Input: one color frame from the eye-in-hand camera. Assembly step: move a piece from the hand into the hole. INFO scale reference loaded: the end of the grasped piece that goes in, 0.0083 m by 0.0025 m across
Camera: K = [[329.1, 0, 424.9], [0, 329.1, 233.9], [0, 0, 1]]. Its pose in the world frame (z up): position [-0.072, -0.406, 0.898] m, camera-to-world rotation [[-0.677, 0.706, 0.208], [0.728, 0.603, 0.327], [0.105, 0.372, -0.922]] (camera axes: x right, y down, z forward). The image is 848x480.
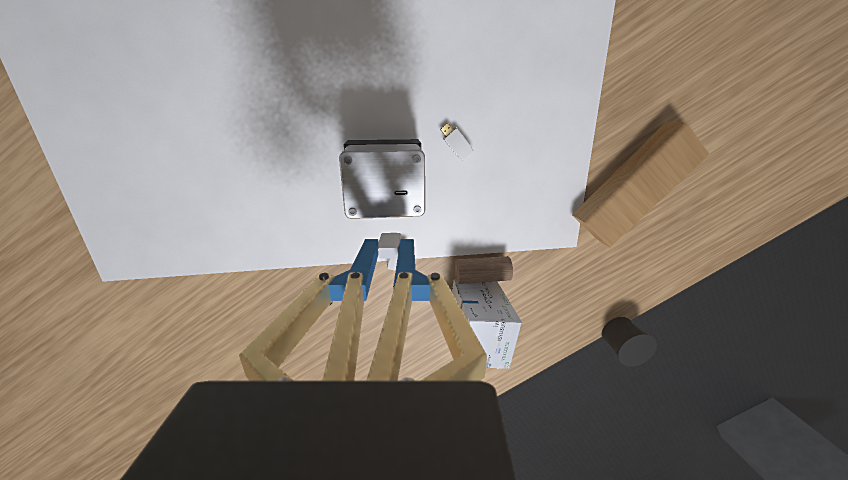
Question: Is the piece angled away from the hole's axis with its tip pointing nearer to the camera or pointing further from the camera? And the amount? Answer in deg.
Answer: 0°

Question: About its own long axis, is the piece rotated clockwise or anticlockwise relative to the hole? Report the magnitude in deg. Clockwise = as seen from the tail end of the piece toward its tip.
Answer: 0°

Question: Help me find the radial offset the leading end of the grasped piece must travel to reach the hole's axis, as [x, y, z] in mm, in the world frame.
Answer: [-24.8, -14.0, 0.0]

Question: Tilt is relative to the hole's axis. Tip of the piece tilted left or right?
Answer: Right

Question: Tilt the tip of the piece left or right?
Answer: Left

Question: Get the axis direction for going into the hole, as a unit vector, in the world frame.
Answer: [0.00, 0.00, -1.00]

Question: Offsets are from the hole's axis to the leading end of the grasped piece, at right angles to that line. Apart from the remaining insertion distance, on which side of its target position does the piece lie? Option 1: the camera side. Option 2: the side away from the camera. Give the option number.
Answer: 2

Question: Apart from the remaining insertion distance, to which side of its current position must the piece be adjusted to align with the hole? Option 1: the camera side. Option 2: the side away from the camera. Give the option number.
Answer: 1

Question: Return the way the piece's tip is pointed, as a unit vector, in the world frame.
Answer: [-0.07, 0.07, -0.99]

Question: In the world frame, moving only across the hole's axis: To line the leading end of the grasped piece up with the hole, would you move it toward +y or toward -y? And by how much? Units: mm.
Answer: 14 mm -y
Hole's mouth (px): [401, 192]
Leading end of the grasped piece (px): [392, 234]
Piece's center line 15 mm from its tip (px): [390, 243]
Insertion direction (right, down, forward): [-0.11, -0.37, 0.92]
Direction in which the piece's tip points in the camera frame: [0.00, -0.38, 0.93]
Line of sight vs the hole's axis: 15°

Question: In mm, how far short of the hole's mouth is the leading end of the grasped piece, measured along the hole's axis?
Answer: Can't tell exactly when looking along the axis: roughly 0 to 9 mm. A side view would help.
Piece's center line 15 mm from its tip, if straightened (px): [392, 243]
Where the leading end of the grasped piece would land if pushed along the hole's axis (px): [392, 232]
